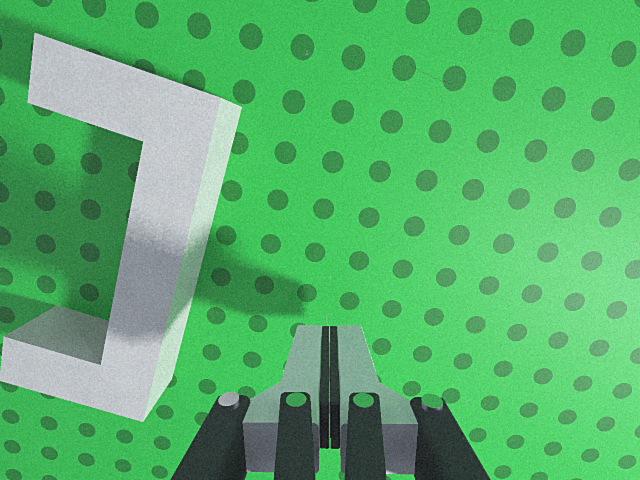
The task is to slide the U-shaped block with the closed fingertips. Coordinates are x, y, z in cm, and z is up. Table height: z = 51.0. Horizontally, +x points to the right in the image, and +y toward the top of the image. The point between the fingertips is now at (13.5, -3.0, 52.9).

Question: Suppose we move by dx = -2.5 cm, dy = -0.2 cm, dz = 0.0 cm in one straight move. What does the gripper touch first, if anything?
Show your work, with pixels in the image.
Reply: Path of the gripper's tip: (329, 343) to (255, 346)
Height above the table: 1.9 cm to 1.9 cm
Nothing is in the way.
Answer: Nothing

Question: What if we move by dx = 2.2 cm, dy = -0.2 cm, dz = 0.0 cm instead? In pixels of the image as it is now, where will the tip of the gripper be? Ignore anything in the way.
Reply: (394, 348)

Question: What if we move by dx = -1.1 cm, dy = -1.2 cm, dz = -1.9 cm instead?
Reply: (300, 343)
